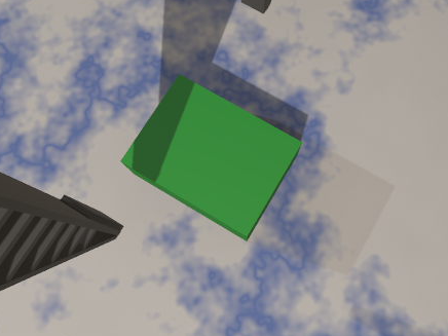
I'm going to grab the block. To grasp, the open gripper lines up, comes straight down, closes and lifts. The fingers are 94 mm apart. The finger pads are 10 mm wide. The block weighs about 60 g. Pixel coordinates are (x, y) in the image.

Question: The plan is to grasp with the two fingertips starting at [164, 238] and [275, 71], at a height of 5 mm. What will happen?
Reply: It's held firmly, and lifts cleanly.
